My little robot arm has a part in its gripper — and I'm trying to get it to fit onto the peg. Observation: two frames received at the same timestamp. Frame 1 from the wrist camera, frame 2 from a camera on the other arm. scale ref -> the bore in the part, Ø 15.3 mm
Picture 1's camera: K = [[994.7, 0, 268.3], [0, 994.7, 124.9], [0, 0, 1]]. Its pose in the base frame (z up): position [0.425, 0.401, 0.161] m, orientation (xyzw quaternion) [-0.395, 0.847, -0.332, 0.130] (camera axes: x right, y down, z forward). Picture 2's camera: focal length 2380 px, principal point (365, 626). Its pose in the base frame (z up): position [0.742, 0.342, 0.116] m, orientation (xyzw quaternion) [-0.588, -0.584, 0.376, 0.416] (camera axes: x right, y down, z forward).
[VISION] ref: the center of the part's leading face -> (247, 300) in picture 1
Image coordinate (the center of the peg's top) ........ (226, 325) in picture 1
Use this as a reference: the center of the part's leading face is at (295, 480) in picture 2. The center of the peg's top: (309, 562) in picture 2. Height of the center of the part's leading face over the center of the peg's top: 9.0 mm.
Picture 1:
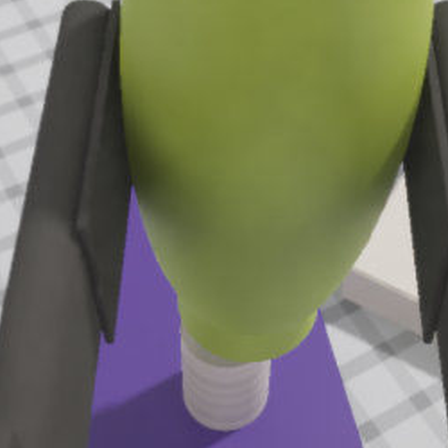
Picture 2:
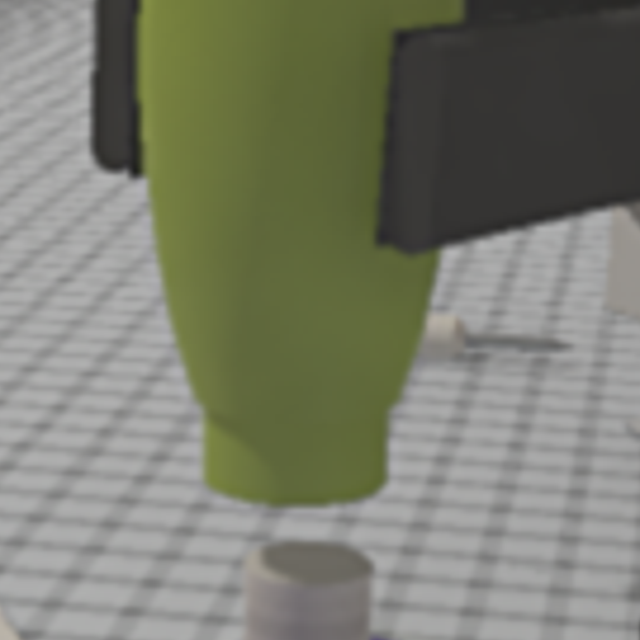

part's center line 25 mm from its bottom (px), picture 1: (258, 200)
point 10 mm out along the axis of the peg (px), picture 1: (227, 291)
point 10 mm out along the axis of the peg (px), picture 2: (312, 480)
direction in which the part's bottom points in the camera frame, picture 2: [-0.02, 0.93, 0.36]
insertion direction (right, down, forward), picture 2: [-0.04, 0.93, 0.37]
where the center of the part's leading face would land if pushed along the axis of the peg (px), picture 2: (293, 554)
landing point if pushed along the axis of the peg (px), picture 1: (246, 330)

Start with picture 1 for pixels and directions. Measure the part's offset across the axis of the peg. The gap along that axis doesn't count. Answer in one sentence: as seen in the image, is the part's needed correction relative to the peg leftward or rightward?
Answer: Its needed correction is leftward.

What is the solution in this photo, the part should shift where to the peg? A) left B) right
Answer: A

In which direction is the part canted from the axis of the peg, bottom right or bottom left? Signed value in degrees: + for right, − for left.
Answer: -2

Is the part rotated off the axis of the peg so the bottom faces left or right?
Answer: left

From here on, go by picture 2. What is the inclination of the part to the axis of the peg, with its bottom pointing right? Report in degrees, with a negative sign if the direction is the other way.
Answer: 1

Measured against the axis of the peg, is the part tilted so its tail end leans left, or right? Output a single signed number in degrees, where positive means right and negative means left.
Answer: -1

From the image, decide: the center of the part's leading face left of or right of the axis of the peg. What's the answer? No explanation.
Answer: left

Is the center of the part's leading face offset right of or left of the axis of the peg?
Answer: left
